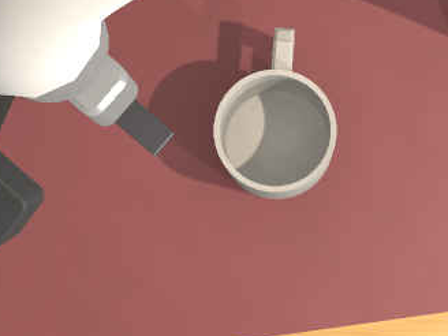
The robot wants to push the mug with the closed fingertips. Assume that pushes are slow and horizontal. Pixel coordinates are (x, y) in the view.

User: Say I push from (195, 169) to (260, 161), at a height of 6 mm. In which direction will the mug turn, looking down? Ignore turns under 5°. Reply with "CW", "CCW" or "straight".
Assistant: CCW
